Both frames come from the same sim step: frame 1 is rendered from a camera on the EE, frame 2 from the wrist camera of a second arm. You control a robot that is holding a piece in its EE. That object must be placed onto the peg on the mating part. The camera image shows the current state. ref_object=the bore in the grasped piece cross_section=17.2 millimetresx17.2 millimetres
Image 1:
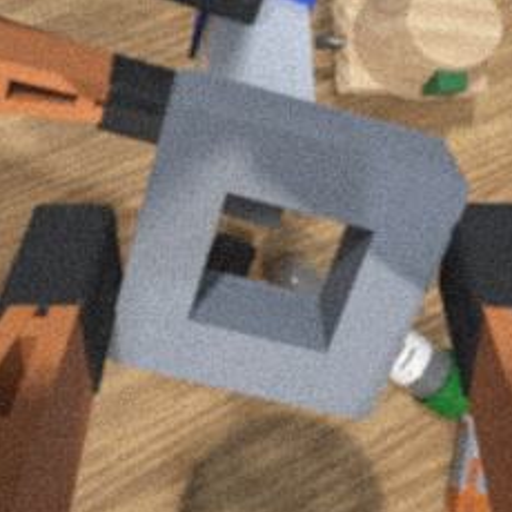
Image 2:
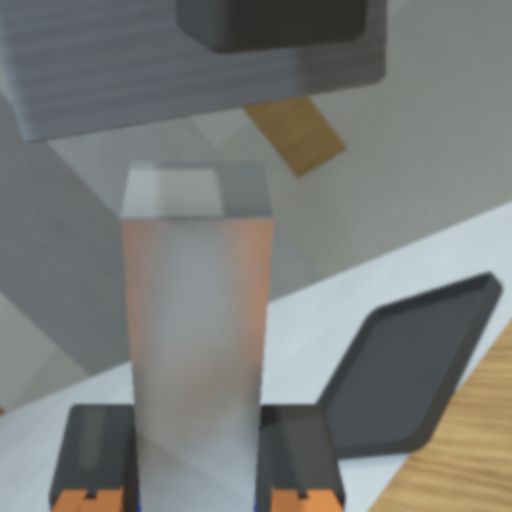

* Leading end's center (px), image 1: [275, 225]
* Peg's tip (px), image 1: [240, 168]
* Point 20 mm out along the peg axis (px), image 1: [234, 255]
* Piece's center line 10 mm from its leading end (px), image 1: [277, 263]
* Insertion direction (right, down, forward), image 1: [0.03, -0.59, 0.81]
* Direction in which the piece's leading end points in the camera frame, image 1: [0.00, -0.47, 0.88]
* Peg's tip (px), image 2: [197, 188]
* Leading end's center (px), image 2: [193, 62]
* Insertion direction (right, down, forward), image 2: [0.00, 0.75, 0.66]
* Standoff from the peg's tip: 0.0118 m
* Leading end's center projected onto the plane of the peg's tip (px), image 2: [193, 171]
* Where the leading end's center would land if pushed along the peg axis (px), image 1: [276, 176]
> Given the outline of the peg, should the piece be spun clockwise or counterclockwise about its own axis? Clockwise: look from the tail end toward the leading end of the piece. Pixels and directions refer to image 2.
Clockwise
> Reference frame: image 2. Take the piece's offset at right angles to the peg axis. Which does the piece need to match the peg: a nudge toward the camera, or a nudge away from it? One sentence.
It needs a nudge toward the camera.
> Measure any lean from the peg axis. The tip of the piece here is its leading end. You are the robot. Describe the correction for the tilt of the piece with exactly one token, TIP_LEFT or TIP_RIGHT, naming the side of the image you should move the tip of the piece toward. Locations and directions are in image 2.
TIP_LEFT
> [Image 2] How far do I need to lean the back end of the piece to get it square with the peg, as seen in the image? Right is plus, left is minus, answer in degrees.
8.2°
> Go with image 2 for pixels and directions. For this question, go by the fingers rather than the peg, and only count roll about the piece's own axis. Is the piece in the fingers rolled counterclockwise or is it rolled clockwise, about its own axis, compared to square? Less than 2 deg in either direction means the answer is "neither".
Clockwise
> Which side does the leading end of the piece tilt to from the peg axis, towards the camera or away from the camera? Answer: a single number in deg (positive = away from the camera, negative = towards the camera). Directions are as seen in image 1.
8.1
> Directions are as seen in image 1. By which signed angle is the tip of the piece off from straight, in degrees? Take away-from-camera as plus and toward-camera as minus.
+8.1°
